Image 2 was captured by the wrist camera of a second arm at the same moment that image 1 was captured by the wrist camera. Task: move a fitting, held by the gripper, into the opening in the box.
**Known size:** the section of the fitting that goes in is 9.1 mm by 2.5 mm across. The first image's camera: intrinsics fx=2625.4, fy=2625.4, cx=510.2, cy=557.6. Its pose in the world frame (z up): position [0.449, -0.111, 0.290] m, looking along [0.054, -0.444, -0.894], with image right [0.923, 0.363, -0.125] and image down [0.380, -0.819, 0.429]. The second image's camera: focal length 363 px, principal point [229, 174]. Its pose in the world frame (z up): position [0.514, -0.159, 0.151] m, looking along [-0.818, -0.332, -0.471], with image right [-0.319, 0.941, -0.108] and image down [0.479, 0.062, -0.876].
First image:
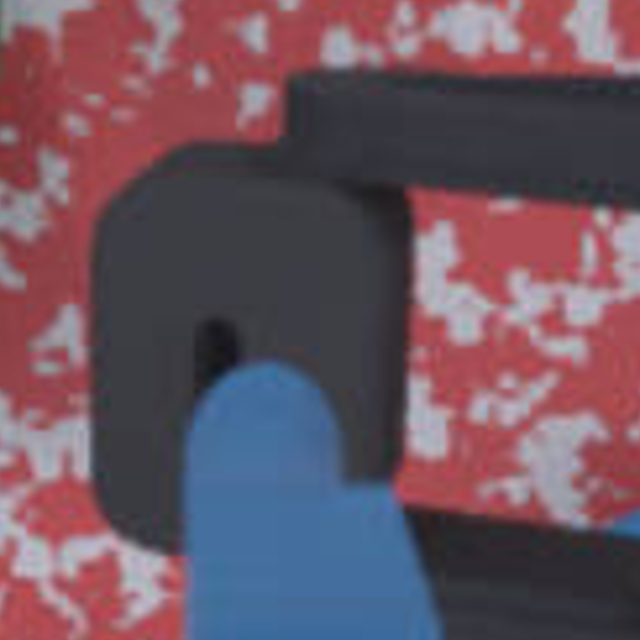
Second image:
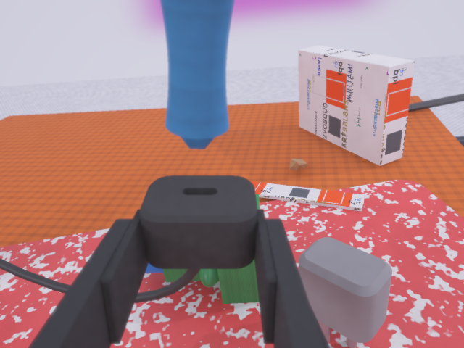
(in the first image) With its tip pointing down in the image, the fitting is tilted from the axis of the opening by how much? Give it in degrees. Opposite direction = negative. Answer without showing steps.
2.6
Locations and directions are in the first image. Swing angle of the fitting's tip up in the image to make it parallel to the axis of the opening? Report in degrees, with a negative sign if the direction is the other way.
2.6
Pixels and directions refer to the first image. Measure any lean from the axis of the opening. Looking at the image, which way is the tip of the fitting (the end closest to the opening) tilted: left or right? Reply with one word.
left
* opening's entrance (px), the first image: [216, 380]
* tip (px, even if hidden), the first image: [260, 443]
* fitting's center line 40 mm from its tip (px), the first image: [287, 609]
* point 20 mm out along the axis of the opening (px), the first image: [156, 453]
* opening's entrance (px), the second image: [199, 191]
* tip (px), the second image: [197, 147]
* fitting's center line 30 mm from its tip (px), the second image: [197, 25]
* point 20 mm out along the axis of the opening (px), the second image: [196, 125]
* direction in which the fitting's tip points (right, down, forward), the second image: [-0.06, 0.74, 0.67]
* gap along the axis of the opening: 17.0 mm
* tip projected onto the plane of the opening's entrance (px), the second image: [200, 205]
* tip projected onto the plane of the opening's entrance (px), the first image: [303, 381]
